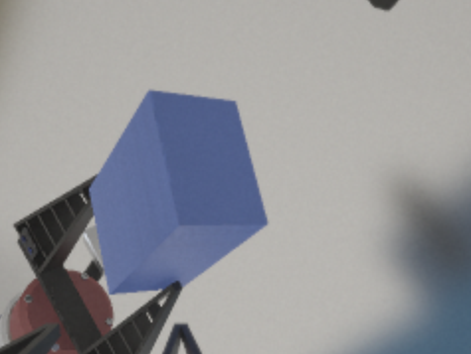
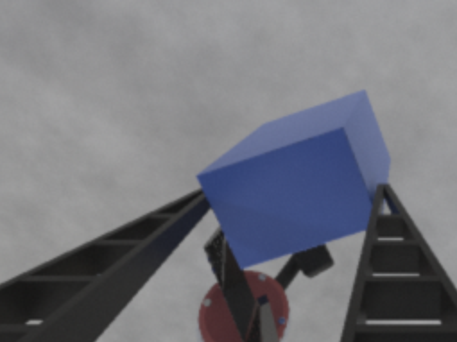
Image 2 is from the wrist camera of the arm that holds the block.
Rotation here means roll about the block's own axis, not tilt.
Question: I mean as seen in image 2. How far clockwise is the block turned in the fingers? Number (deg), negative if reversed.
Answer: -19
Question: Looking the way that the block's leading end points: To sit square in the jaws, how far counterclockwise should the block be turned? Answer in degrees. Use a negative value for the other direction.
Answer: -19
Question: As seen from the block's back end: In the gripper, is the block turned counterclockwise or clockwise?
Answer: counterclockwise
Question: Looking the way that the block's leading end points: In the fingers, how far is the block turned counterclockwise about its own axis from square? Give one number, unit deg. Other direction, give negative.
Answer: 19
